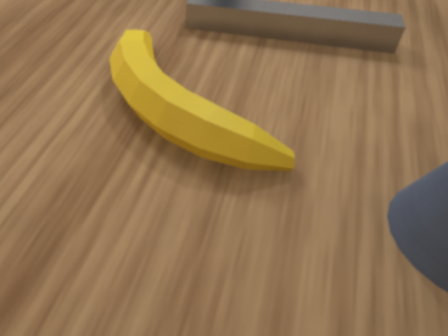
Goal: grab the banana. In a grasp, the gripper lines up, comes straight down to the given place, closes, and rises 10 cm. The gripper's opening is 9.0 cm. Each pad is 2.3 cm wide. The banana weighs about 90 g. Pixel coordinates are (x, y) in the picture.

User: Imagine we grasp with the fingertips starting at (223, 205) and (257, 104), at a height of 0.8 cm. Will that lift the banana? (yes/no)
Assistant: yes
